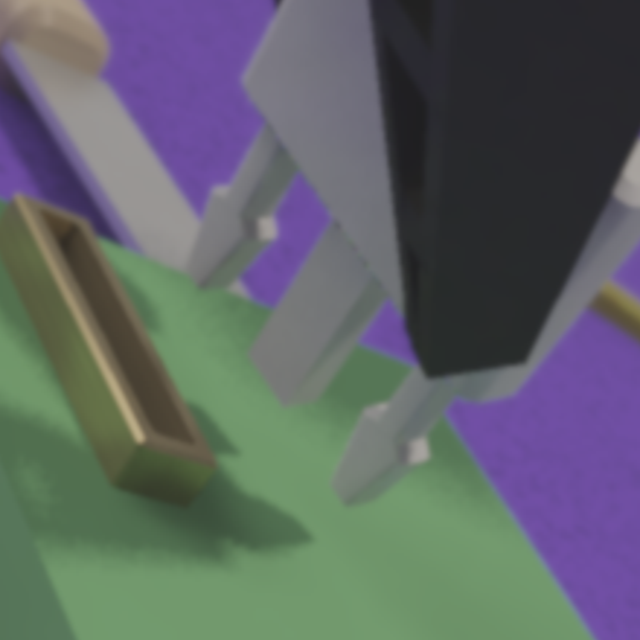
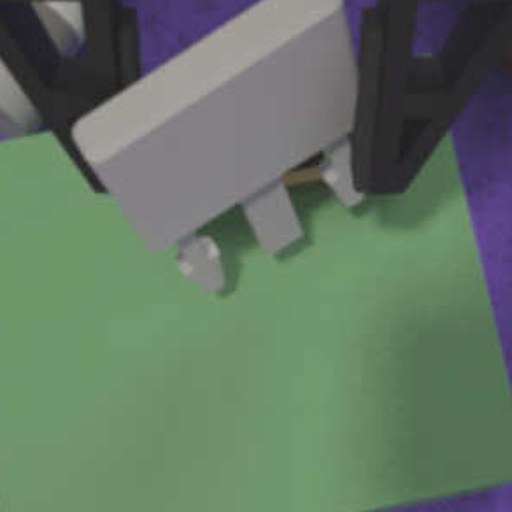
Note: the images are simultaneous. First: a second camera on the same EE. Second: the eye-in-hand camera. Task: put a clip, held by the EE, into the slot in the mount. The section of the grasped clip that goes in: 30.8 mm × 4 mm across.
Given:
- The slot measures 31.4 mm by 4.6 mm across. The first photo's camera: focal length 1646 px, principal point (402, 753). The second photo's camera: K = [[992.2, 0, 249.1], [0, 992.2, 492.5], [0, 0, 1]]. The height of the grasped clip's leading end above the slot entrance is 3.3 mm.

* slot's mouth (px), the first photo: (113, 321)
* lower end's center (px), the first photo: (279, 381)
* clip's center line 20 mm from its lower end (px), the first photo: (387, 218)
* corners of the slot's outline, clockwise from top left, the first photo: (37, 206), (79, 223), (198, 447), (153, 433)
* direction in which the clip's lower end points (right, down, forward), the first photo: [-0.49, 0.49, 0.72]
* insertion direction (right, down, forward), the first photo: [-0.59, 0.65, 0.47]
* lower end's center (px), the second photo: (280, 237)
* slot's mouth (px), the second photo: (302, 155)
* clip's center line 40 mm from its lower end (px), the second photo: (203, 62)
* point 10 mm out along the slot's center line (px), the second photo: (305, 126)
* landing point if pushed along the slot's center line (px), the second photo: (280, 245)
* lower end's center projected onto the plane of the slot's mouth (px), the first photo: (258, 409)

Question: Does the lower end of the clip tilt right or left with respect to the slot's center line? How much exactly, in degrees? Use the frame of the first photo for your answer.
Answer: right, 3°

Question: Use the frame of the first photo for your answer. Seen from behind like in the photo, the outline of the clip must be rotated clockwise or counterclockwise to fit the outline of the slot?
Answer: clockwise

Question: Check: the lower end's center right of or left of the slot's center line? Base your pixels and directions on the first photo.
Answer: right

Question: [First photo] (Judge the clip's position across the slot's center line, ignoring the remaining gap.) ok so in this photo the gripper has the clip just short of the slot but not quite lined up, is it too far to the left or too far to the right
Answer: too far to the right

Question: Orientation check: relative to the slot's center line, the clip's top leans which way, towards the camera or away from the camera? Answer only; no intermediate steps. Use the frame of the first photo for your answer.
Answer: towards

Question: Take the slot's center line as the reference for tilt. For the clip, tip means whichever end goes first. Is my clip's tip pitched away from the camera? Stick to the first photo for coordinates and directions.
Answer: Yes.

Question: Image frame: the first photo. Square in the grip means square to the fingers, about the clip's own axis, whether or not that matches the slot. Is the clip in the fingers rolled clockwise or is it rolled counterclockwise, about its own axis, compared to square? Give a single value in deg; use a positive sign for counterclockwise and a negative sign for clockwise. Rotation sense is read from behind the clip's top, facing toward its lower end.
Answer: 28

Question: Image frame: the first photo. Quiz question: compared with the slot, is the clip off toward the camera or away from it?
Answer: Away from it
